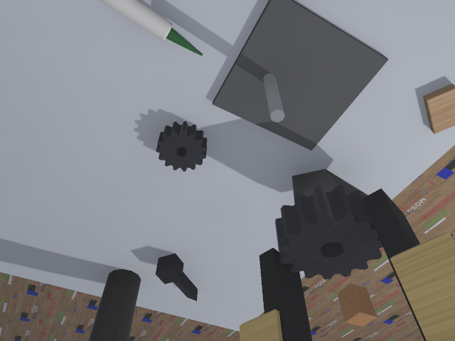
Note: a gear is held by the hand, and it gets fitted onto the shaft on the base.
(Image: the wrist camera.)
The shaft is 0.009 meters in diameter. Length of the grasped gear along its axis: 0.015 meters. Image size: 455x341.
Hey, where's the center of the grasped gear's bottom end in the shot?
[324, 221]

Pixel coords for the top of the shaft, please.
[277, 115]

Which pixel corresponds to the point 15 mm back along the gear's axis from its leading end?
[332, 249]

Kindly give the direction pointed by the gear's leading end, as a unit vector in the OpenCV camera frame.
[0.01, -0.64, 0.77]

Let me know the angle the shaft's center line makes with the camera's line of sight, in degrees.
31 degrees

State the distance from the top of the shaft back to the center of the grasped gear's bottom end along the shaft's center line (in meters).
0.0881 m

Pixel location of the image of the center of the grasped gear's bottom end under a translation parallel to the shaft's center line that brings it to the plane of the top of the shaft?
[293, 117]

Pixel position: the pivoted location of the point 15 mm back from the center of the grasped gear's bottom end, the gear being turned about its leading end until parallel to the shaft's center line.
[332, 249]

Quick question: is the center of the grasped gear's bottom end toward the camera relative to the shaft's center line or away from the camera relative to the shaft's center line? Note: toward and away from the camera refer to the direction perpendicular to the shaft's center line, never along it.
Away

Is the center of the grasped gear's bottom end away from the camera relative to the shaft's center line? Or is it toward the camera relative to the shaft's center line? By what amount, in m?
Away, 0.0045 m
